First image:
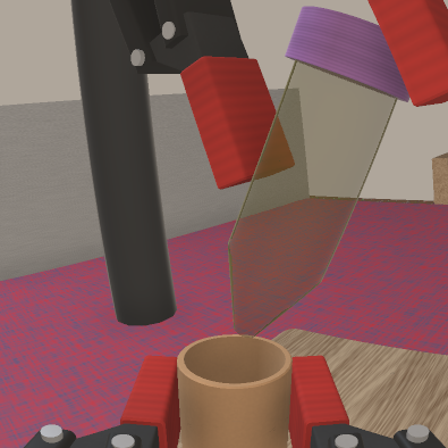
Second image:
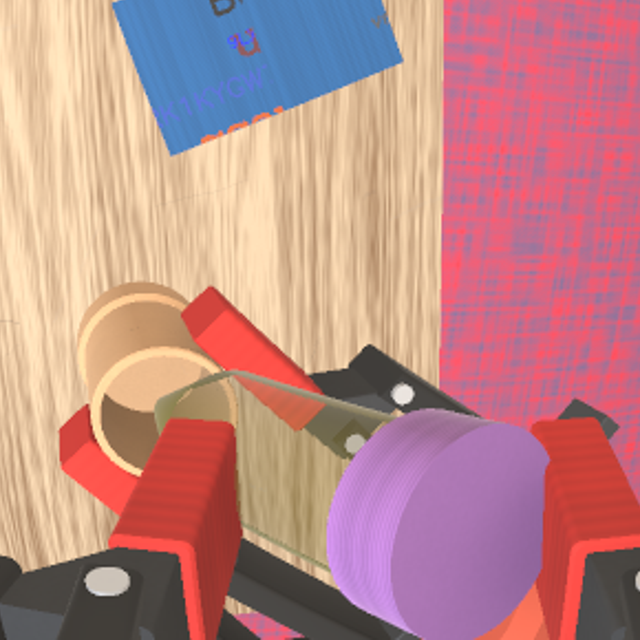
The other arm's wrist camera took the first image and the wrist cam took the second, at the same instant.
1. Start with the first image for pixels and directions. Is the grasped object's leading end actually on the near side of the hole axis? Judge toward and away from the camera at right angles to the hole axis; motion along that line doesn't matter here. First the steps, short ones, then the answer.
The first image: leading end at [244, 330], hole at [234, 357]
The second image: leading end at [168, 410], hole at [165, 416]
Let g be the gap along the axis, d the offset away from the first image's camera, and s the offset to the right in the first image
s ≈ 2.6 mm
In the first image it looks 7.3 mm out along the axis: 0.88 g + 0.48 d - 0.01 s = 7.3
In the second image it looks -1.1 mm out along the axis: 0.39 g - 0.81 d - 0.44 s = -1.1
Solving: g = 6.6 mm, d = 3.1 mm
=> no
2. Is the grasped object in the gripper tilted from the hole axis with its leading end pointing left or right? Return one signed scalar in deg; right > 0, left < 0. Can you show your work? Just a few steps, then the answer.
Leading end at [244, 330]
50 mm back along its center line: [318, 154]
If it were straight, that would be at [245, 138]
The difference has a component of 69.9 px right
At about 4.23 px/mm, that's 69.9 / 4.23 = 16.5 mm
Its tail end leans asin(16.5 / 50) = 19° that way, so its leading end points left
=> -19
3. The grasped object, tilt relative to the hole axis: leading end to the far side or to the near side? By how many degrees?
far side, 10 deg
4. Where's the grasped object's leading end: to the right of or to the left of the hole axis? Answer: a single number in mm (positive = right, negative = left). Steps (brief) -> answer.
Leading end at [244, 330], hole at [234, 357]
Gap along the axis ≈ 6.6 mm
Pushed straight in, it lands at [244, 352]
Its miss has a component of 10.1 px right
Scale that way ≈ 3.83 px/mm
Offset = 10.1 / 3.83 = 2.6 mm
=> 2.6
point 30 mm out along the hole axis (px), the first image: [234, 248]
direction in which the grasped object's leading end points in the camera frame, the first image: [-0.33, 0.93, 0.16]
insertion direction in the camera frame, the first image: [0.00, 1.00, 0.00]
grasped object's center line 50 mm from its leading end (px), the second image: [330, 481]
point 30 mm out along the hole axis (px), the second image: [188, 481]
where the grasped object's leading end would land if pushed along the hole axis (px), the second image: [163, 397]
